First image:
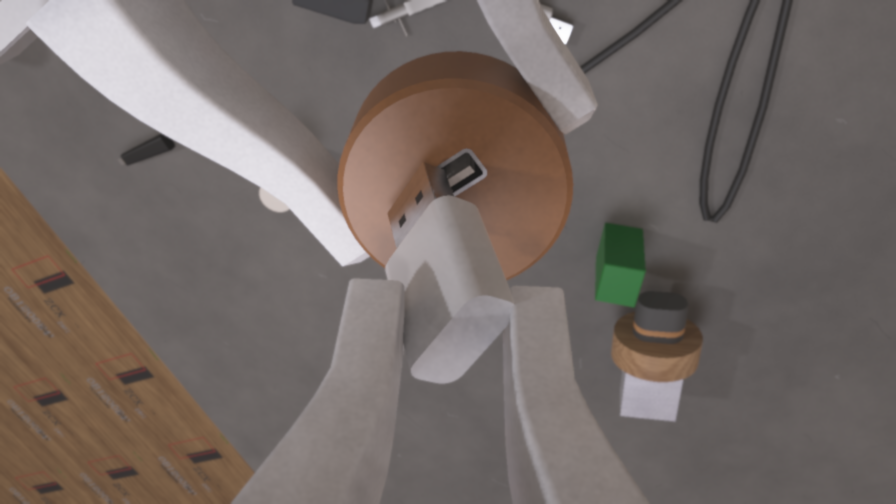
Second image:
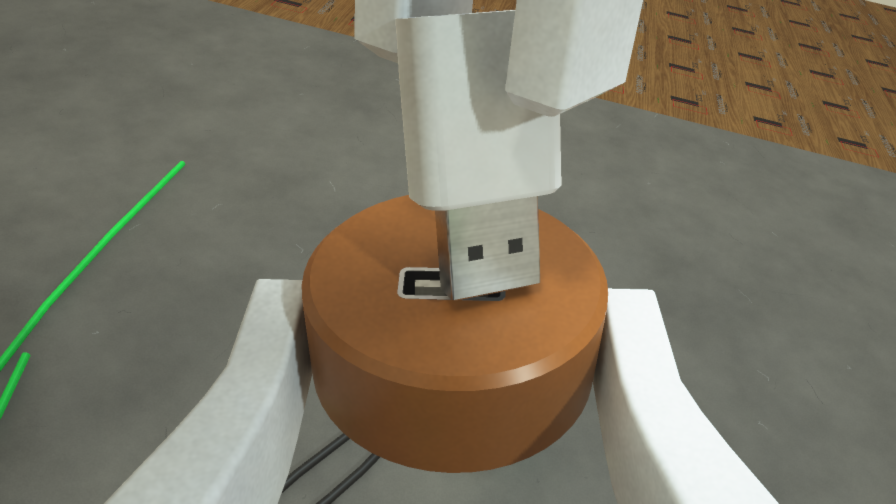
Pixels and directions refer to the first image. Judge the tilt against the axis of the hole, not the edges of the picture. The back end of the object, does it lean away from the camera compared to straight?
Yes

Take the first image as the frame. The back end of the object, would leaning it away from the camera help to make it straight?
No

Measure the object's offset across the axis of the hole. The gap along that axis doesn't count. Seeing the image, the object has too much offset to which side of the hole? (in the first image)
The left

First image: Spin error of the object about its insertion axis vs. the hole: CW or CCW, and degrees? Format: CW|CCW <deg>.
CCW 22

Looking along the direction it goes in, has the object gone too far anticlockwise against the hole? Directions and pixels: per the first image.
Yes

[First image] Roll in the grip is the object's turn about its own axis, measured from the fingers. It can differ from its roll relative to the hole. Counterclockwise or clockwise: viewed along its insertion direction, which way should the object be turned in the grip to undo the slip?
It should be turned counterclockwise in the grip.

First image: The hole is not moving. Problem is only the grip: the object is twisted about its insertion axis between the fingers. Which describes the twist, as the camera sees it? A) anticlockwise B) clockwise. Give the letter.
B

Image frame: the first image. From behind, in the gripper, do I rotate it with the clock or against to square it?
against

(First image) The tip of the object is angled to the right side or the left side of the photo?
It is angled to the left side.

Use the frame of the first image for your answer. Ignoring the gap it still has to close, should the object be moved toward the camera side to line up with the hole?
Yes

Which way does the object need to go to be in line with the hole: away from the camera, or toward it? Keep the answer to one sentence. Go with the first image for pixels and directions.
It needs to go toward the camera.

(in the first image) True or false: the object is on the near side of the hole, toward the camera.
False
